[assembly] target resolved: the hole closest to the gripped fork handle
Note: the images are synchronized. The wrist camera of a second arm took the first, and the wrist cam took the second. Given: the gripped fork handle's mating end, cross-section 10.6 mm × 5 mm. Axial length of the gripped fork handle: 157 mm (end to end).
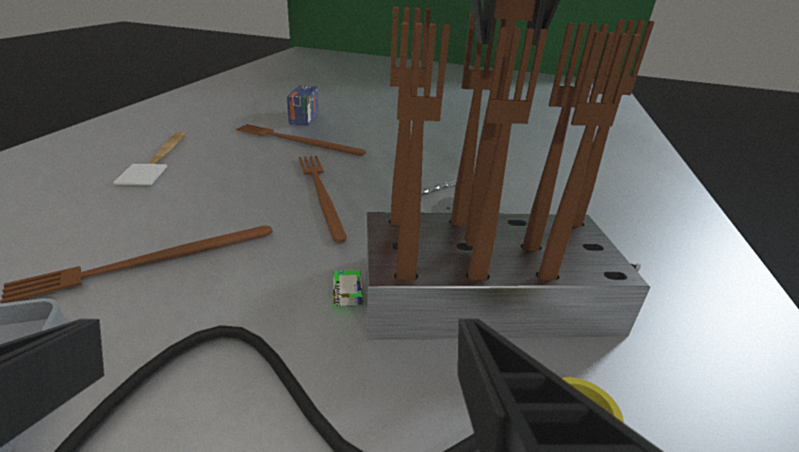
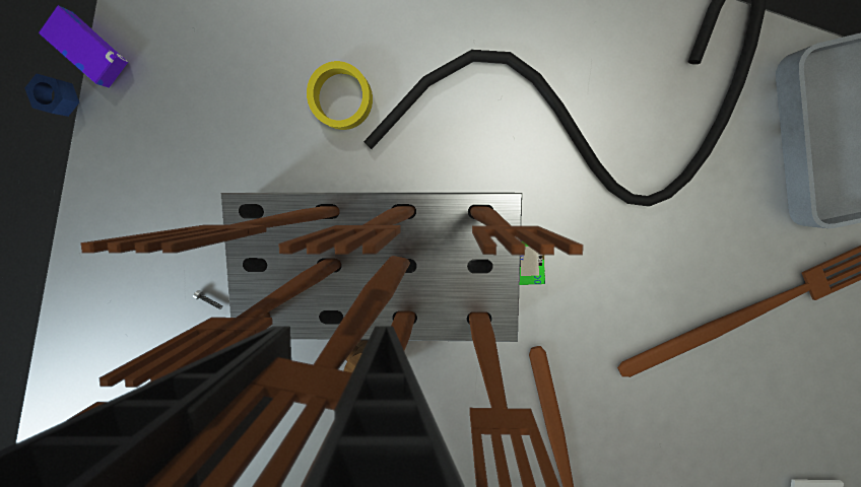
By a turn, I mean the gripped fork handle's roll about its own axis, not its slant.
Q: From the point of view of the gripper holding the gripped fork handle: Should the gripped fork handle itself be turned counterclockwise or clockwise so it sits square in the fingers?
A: counterclockwise
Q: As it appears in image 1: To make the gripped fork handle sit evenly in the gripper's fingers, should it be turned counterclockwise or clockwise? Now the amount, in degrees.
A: counterclockwise, 11.4°
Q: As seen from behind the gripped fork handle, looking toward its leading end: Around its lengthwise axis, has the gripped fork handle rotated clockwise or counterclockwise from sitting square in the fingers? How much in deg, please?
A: clockwise, 11.4°
